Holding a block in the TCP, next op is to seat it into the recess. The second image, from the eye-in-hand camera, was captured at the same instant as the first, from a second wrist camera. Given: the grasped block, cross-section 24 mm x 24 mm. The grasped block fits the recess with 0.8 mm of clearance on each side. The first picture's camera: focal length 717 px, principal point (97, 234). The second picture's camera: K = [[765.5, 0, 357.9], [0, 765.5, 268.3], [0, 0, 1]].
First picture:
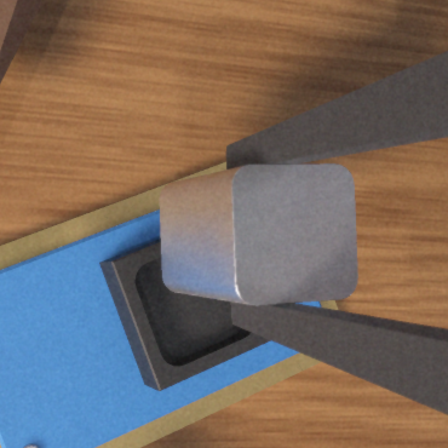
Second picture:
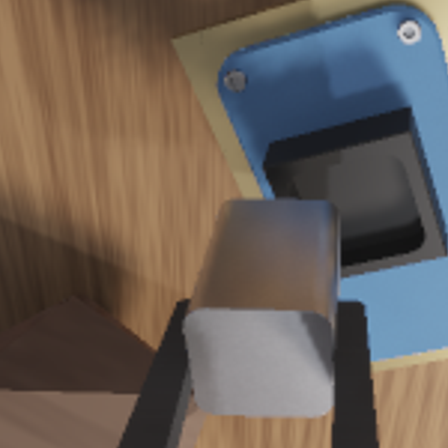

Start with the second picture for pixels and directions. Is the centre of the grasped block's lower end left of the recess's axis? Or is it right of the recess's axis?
Left
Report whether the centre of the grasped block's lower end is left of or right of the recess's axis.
Left
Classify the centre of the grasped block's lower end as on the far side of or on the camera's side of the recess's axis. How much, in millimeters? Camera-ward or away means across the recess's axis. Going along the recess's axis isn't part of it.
Far side, 3.4 mm
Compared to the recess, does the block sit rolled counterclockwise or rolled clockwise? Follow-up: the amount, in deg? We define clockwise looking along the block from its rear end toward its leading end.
Clockwise, 18°
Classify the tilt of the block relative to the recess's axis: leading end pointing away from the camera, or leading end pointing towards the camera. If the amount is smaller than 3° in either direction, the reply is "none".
none
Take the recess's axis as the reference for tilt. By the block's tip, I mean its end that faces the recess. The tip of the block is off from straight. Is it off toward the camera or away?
away
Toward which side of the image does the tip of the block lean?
Left
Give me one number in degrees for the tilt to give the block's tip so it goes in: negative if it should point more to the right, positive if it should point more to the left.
-2°
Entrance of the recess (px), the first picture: (196, 301)
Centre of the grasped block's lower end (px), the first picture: (211, 235)
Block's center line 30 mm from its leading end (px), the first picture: (282, 233)
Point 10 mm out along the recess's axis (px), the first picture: (213, 302)
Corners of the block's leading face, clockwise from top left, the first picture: (158, 182), (258, 180), (263, 287), (162, 293)
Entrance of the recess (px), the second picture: (357, 214)
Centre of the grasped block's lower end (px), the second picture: (281, 249)
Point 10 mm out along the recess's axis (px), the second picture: (354, 240)
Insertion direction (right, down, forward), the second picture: [0.06, -0.60, 0.80]
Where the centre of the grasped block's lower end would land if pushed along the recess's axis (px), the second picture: (290, 214)
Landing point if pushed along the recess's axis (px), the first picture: (189, 239)
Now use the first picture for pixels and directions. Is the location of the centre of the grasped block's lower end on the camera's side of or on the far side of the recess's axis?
Camera's side
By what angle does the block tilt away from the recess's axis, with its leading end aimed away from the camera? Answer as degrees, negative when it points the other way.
-1
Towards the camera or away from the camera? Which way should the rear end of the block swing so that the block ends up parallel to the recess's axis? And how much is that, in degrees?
Towards, 1°
